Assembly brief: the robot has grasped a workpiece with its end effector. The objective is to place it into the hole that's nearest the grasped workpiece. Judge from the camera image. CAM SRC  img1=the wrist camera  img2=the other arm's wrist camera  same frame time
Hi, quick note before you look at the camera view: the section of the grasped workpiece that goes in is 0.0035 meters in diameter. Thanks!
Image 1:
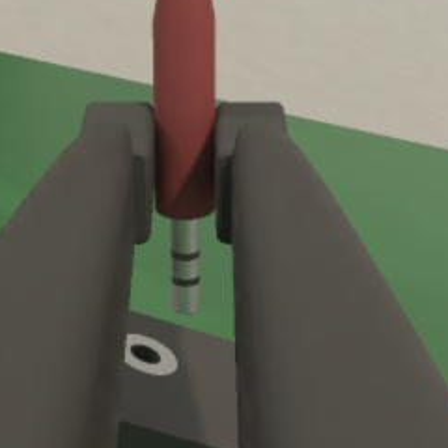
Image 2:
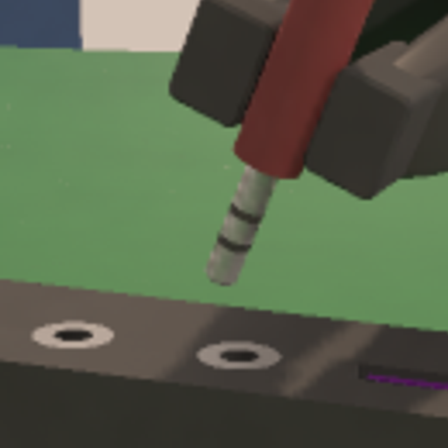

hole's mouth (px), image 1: [145, 354]
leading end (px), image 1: [185, 310]
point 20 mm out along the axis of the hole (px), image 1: [202, 221]
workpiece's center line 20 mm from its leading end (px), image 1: [184, 161]
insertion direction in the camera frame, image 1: [-0.36, 0.86, 0.37]
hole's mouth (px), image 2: [239, 356]
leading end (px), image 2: [219, 279]
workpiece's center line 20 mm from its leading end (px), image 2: [288, 107]
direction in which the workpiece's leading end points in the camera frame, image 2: [-0.38, 0.81, 0.45]
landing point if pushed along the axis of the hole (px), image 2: [218, 352]
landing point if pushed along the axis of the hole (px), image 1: [163, 361]
